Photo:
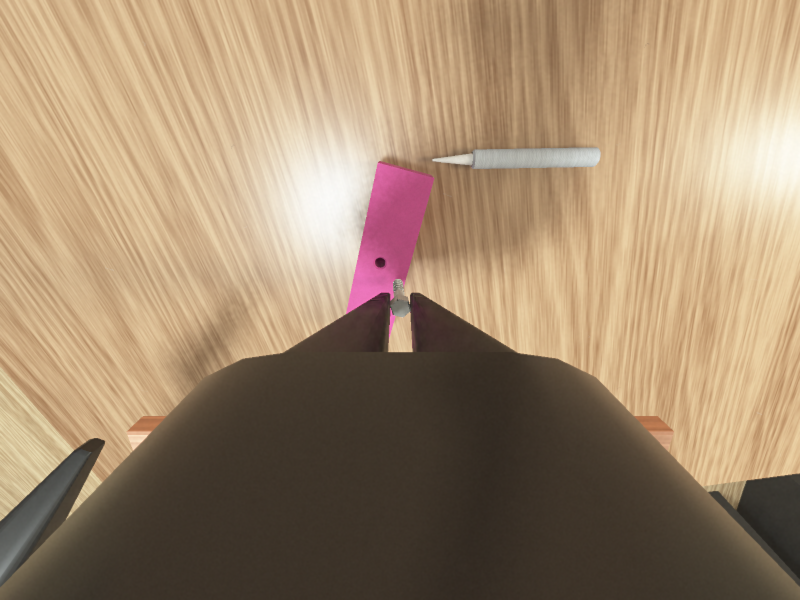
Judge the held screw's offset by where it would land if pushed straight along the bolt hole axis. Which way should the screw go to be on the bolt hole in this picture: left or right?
left
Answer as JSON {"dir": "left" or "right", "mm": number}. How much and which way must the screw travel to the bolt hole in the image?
{"dir": "left", "mm": 11.3}
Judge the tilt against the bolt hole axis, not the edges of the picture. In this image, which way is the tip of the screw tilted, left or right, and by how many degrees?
Left, 3 degrees
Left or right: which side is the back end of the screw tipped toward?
Right
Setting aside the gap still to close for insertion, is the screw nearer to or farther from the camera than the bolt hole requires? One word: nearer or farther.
farther
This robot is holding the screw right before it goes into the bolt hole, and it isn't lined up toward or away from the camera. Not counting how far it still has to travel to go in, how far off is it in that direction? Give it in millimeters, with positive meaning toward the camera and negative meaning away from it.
-9.3 mm
